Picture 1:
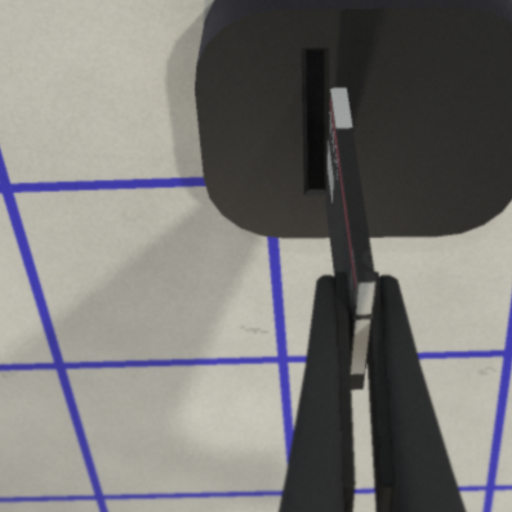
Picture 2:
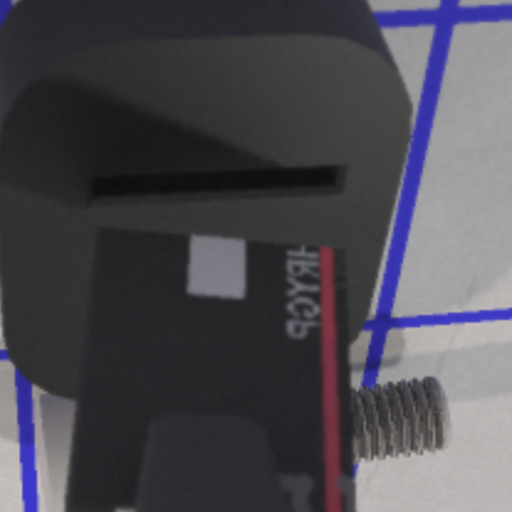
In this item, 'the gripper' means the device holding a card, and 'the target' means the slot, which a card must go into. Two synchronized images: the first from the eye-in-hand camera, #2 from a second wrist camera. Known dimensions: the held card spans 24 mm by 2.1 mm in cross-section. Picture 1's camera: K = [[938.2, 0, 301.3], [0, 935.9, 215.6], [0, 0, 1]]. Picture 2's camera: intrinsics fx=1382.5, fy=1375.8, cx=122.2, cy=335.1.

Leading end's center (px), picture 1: (335,150)
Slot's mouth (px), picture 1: (315,126)
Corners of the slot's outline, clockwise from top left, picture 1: (305,52), (324,51), (324,192), (308,192)
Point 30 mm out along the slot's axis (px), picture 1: (318,261)
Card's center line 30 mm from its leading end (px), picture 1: (359,326)
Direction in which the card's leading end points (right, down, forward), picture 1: [-0.07, -0.76, 0.64]
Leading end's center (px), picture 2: (220,244)
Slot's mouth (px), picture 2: (217,185)
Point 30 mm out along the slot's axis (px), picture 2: (279,415)
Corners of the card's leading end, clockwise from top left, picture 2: (97,225), (345,248), (341,262), (96,240)
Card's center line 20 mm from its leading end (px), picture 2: (213,407)
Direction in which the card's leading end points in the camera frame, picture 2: [0.07, -0.76, 0.64]
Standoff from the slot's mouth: 5.6 mm
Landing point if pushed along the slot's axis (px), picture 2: (210,206)
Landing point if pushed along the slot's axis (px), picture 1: (334,128)
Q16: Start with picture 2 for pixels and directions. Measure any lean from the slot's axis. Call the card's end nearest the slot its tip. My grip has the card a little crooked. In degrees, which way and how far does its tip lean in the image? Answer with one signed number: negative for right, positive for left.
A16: -12°
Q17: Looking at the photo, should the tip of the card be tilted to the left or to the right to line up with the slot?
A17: To the left.
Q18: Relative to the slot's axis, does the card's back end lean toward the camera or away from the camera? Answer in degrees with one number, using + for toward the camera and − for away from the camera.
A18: -1
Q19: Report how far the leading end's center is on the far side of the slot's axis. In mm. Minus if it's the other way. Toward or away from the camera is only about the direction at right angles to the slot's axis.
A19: 2.4
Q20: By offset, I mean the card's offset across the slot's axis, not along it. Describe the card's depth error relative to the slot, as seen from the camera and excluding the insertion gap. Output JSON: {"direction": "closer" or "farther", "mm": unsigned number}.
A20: {"direction": "farther", "mm": 2.4}
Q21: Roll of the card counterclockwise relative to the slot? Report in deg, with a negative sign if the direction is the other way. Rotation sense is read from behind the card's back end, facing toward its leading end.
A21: -1
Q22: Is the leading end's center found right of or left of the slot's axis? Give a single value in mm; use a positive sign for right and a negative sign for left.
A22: -1.2
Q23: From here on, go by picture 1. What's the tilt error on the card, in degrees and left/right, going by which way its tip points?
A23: 4° left
